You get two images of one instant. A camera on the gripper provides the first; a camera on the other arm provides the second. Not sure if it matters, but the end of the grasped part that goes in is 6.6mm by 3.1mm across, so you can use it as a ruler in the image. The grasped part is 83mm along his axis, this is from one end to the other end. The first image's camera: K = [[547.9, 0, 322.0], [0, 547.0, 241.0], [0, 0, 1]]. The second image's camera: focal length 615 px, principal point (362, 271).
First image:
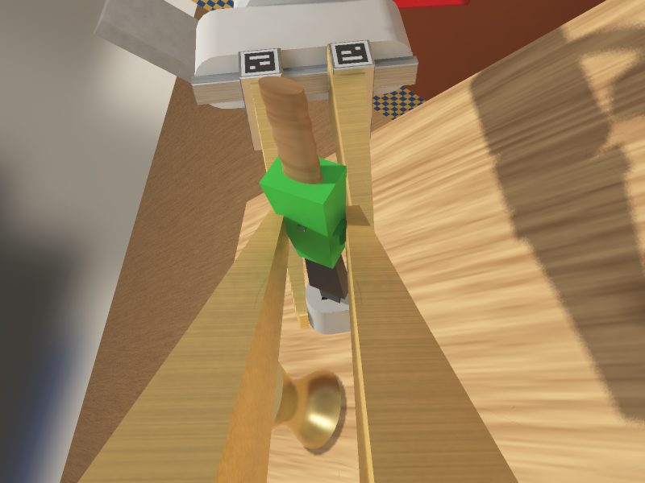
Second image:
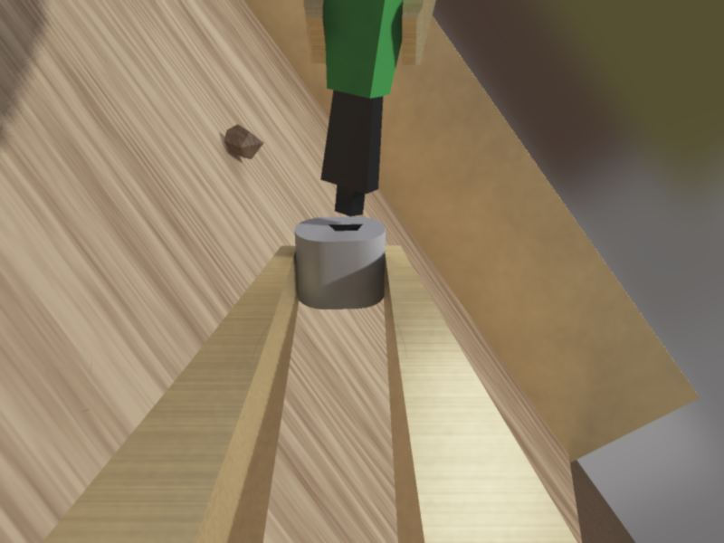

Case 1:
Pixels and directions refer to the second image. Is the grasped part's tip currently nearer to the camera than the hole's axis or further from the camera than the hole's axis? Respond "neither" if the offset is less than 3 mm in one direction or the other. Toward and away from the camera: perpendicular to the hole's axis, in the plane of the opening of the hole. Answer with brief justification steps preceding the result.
The second image: tip at (346, 212), hole at (346, 227)
The first image: tip at (332, 295), hole at (332, 292)
Let g be the gap along the axis, d the offset away from the second image's camera, and s the offset to the right in the second image
s ≈ 0.1 mm
In the second image it looks 3.3 mm out along the axis: 0.93 g + 0.37 d = 3.3
In the first image it looks -0.9 mm out along the axis: 0.48 g - 0.87 d - 0.1 s = -0.9
Solving: g = 2.6 mm, d = 2.4 mm
Final answer: neither
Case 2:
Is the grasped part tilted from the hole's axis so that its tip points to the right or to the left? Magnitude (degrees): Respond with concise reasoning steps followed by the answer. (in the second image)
Tip at (346, 212)
30 mm back along its center line: (360, 69)
If it were straight, that would be at (344, 68)
The difference has a component of 15.6 px to the right
At about 5.08 px/mm, that's 15.6 / 5.08 = 3.1 mm
Its tail end leans asin(3.1 / 30) = 6° that way, so its tip points to the left
Final answer: Left, 6 deg
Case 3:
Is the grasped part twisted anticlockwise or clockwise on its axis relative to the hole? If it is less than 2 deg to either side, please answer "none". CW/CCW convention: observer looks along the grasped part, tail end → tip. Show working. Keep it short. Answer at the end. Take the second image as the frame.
Across its tip, its midline runs from (334, 208) to (358, 216)
Matched to the hole, that would run from (331, 211) to (361, 213)
So it's rolled about 37° clockwise
Final answer: Clockwise
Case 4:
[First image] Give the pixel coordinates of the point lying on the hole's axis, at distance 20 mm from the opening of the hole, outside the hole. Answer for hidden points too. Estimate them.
(331, 259)
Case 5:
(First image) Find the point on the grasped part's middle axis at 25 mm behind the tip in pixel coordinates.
(322, 253)
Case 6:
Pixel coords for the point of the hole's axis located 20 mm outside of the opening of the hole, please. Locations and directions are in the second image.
(345, 135)
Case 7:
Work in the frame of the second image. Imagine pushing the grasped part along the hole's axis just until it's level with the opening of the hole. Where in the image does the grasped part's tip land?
(346, 223)
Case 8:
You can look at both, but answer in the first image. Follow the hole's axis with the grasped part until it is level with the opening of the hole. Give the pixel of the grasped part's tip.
(333, 299)
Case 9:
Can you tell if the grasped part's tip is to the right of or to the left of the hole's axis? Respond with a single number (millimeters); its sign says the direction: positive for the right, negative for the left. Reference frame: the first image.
0.1
